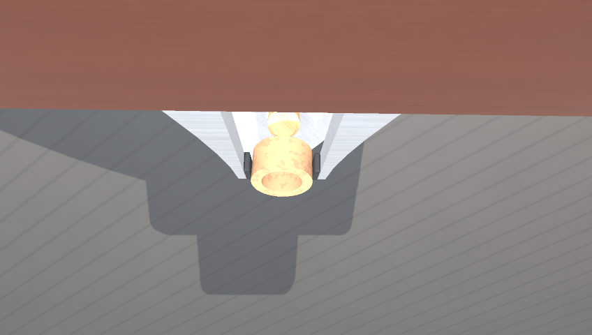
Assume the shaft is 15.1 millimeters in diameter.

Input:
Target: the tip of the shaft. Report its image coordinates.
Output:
(283, 126)
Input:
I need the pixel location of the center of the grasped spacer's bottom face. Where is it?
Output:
(282, 152)
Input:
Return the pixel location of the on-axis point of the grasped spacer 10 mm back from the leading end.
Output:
(282, 173)
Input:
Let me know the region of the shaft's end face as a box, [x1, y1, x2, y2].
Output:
[271, 114, 295, 137]
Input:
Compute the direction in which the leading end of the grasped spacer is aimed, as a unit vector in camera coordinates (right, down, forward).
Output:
[0.01, -0.85, 0.53]
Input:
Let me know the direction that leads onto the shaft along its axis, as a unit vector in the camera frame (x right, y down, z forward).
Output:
[-0.01, -0.55, 0.84]
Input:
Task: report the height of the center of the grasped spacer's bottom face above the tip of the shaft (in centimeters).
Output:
2.37 cm
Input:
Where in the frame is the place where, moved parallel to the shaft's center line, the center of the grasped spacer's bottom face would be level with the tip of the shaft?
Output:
(283, 126)
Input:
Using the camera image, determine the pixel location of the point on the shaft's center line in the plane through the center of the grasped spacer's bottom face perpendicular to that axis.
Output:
(282, 152)
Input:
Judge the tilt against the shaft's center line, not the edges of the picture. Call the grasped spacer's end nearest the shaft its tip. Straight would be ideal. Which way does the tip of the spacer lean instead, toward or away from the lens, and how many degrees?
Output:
Toward the lens, 25°
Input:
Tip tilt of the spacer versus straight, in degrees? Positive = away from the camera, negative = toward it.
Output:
-25°
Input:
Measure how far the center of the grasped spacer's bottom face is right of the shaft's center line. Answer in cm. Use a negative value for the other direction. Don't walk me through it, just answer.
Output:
0.00
